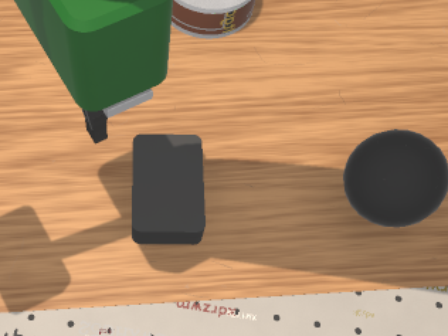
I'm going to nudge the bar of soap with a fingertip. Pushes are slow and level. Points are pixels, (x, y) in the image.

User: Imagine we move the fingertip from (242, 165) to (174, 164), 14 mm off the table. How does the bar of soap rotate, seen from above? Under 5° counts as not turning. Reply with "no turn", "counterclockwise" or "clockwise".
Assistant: counterclockwise

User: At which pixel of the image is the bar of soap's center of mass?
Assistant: (167, 188)

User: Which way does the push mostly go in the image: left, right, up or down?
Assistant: left
